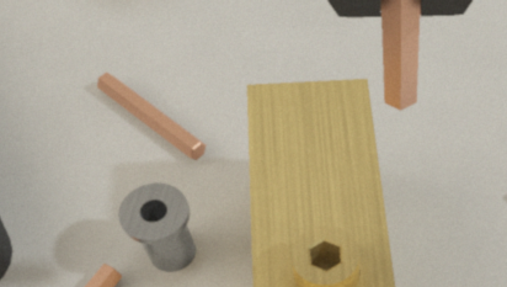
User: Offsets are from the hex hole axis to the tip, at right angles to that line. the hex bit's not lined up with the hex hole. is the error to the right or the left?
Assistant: to the right
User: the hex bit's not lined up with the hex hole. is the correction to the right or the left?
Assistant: to the left
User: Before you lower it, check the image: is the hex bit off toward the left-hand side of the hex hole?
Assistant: No
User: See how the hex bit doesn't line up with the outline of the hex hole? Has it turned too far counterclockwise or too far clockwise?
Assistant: clockwise
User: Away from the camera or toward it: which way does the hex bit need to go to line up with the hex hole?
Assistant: toward
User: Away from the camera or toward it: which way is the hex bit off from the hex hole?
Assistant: away
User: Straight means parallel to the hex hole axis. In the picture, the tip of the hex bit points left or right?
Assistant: right
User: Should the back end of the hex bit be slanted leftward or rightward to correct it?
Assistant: It should be slanted rightward.
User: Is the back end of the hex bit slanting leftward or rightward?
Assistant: It slants leftward.
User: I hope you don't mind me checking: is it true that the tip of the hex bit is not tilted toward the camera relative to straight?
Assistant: Yes
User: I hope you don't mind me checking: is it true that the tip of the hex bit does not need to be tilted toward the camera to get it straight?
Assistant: No
